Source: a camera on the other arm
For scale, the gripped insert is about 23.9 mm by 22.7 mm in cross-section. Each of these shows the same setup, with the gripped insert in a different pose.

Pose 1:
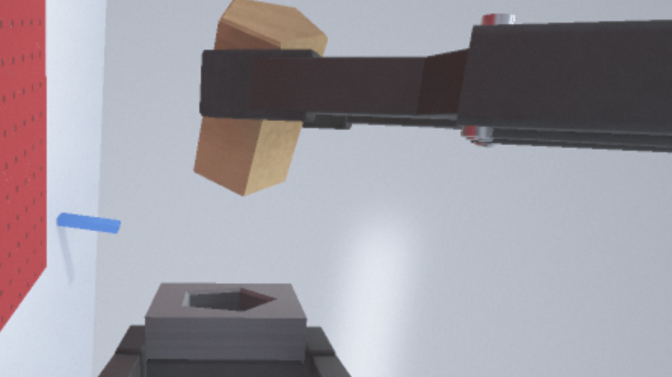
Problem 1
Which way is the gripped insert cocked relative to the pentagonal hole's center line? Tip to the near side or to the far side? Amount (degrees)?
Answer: 29 degrees to the far side

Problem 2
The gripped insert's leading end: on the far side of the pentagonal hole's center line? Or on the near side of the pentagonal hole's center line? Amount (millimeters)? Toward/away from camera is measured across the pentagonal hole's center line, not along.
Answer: 2.7 mm to the near side
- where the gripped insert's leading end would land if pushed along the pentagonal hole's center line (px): (235, 301)
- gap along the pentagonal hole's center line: 34.8 mm

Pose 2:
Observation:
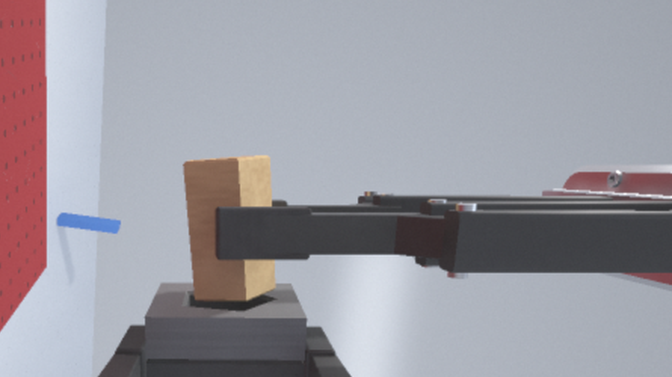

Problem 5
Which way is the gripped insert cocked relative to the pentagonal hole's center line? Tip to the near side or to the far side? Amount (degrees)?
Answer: 0 degrees

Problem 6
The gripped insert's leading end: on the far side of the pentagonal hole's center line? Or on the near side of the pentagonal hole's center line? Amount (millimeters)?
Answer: 3.0 mm to the far side
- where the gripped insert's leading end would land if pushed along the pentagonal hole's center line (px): (231, 296)
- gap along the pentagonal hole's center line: 0.9 mm

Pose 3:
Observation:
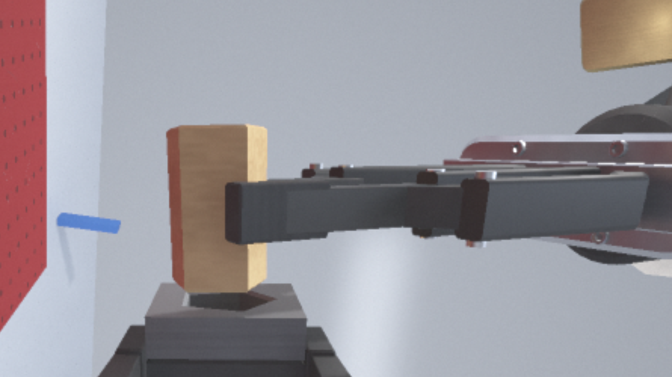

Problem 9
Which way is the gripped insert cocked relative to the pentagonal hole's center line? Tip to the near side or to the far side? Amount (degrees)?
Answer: 1 degree to the near side

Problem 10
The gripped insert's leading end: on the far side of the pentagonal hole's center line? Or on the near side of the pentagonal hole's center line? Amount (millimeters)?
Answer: 17.7 mm to the near side
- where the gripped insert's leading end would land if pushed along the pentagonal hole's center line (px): (218, 315)
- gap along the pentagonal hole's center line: 8.1 mm
